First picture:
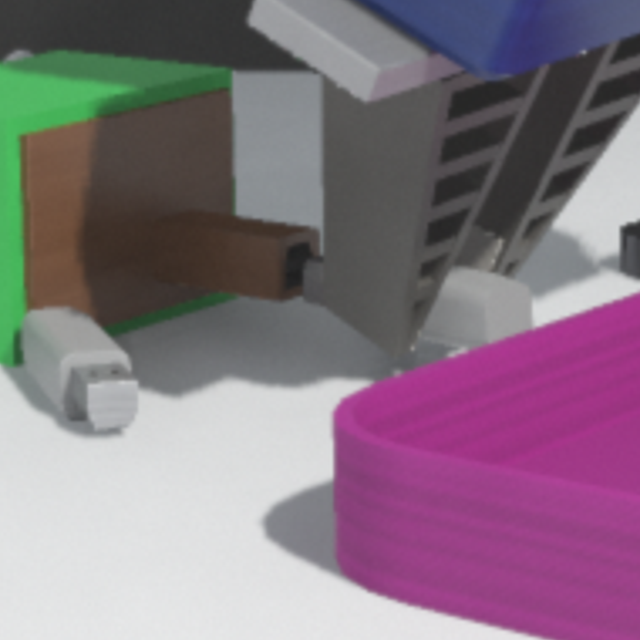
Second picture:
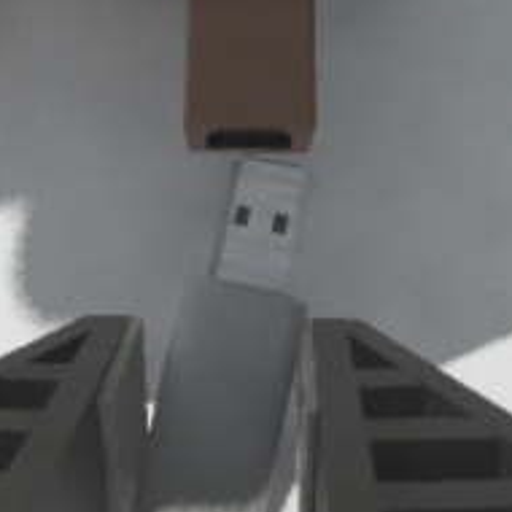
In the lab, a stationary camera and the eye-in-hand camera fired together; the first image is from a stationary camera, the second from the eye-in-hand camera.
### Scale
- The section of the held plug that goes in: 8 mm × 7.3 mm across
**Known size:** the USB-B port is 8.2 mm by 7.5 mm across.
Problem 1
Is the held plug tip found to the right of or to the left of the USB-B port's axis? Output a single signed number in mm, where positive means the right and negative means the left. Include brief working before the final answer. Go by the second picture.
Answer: Tip at (274, 169), USB-B port at (249, 139)
Gap along the axis ≈ 2.4 mm
Pushed straight in, it lands at (274, 145)
Its miss has a component of 24.9 px to the right
Scale that way ≈ 10.52 px/mm
Offset = 24.9 / 10.52 = 2.4 mm
Answer: 2.4
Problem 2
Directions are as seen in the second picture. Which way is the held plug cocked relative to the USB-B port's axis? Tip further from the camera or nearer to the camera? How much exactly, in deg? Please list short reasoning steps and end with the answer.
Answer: If it were straight, the held plug would be seen about 78° from end-on
It's seen about 76° from end-on
Its back end leans 78 - 76 = 2° nearer to the camera, so its tip points further from the camera
Answer: 2° further
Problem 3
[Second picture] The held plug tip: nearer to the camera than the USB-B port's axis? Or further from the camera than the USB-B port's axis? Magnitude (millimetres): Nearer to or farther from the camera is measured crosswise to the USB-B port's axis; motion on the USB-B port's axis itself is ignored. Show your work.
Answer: The second picture: tip at (274, 169), USB-B port at (249, 139)
The first picture: tip at (319, 276), USB-B port at (298, 264)
Let g be the gap along the axis, d the offset away from the second picture's camera, and s the offset to the right in the second picture
s ≈ 2.4 mm
In the second picture it looks 2.9 mm out along the axis: 0.97 g + 0.25 d = 2.9
In the first picture it looks 1.4 mm across the axis (down is positive): 0.95 d - 0.3 s = 1.4
Solving: g = 2.4 mm, d = 2.2 mm
Answer: 2.2 mm further
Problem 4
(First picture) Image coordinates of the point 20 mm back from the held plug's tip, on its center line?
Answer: (399, 293)
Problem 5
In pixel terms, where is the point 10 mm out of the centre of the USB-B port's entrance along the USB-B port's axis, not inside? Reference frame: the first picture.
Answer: (346, 272)
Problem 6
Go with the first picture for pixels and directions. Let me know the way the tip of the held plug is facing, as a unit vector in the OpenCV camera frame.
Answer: [-0.57, -0.05, 0.82]
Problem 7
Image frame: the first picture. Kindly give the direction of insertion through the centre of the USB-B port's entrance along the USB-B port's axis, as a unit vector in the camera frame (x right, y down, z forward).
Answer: [-0.72, -0.05, 0.69]
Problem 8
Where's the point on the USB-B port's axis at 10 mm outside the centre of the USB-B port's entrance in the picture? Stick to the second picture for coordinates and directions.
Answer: (248, 244)
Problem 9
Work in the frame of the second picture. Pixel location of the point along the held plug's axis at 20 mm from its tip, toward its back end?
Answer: (229, 375)
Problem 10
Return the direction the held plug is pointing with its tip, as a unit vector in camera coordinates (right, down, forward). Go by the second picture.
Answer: [0.21, -0.95, 0.21]
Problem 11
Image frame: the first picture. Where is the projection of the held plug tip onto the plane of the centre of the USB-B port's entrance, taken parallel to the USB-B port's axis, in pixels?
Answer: (307, 274)
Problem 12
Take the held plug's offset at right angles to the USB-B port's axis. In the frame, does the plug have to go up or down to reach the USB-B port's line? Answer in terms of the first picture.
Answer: It has to go up in the frame.
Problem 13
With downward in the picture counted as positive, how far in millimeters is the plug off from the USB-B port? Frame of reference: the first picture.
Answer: +1.4 mm
